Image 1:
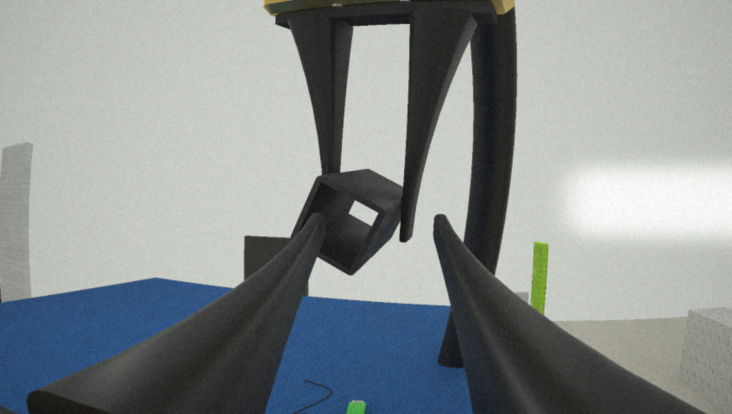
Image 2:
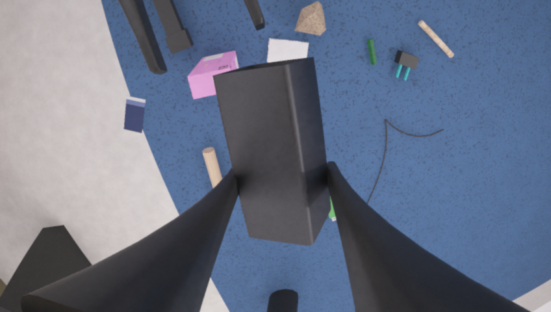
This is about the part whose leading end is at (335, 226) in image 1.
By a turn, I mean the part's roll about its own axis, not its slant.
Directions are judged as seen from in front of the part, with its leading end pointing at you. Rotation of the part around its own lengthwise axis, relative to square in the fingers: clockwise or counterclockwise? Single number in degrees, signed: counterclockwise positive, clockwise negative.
-22
